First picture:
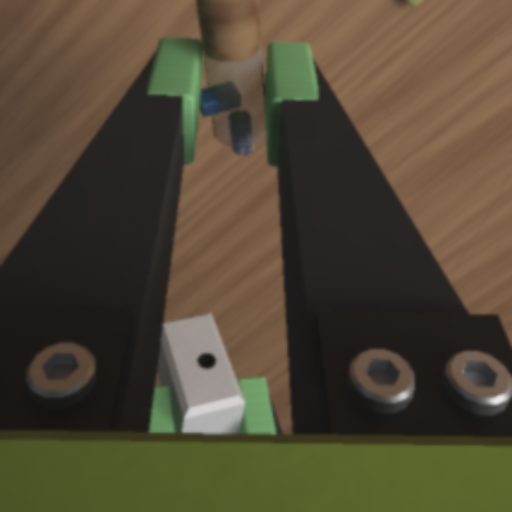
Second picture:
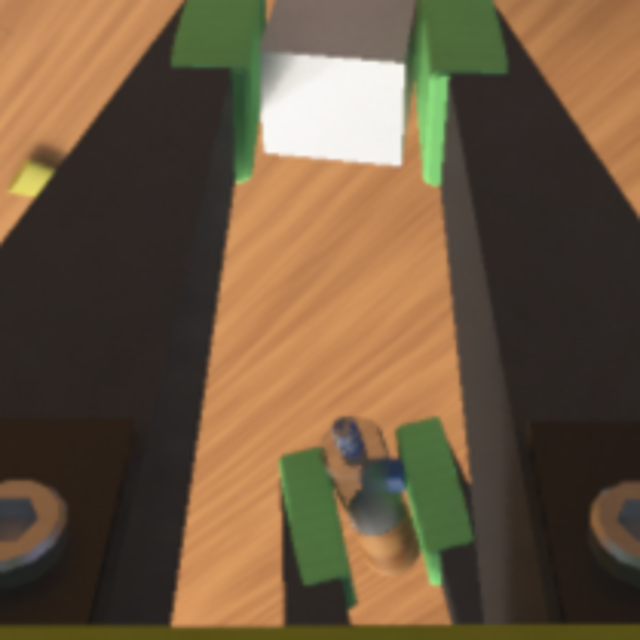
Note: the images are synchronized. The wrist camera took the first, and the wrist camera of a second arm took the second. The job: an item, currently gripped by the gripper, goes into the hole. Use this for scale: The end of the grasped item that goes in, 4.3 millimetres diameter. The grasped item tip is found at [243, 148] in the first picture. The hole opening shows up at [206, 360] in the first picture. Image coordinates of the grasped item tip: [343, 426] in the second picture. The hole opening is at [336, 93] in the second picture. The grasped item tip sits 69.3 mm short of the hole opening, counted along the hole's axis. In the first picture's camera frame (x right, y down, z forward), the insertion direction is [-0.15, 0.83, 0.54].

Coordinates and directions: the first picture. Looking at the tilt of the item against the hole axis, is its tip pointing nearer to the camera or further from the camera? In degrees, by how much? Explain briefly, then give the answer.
If it were straight, the item would be seen about 54° from end-on
It's seen about 49° from end-on
Its rear end leans 54 - 49 = 5° nearer to the camera, so its tip points further from the camera
Answer: Further, 5 degrees
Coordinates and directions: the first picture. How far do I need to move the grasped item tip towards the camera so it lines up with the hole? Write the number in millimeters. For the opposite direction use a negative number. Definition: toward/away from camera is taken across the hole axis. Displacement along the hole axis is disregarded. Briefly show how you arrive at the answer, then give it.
The first picture: tip at [243, 148], hole at [206, 360]
The second picture: tip at [343, 426], hole at [336, 93]
Let g be the gap along the axis, d the offset away from the first picture's camera, and s the offset to the right in the first picture
s ≈ 0.1 mm
In the first picture it looks 40.0 mm out along the axis: 0.59 g + 0.8 d = 40.0
In the second picture it looks 53.7 mm out along the axis: 0.76 g - 0.62 d + 0.18 s = 53.7
Solving: g = 69.6 mm, d = -1.3 mm
Answer: -1.3
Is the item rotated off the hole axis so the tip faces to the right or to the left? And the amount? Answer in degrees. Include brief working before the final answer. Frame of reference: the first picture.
Tip at [243, 148]
30 mm back along its center line: [229, 17]
If it were straight, that would be at [266, 12]
The difference has a component of 35.5 px to the left
At about 5.75 px/mm, that's 35.5 / 5.75 = 6.2 mm
Its rear end leans asin(6.2 / 30) = 12° that way, so its tip points to the right
Answer: Right, 12 degrees
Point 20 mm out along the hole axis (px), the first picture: [215, 308]
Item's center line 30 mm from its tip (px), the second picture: [383, 525]
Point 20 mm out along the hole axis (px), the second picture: [338, 207]
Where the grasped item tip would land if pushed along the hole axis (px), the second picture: [339, 101]
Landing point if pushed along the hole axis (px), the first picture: [206, 365]
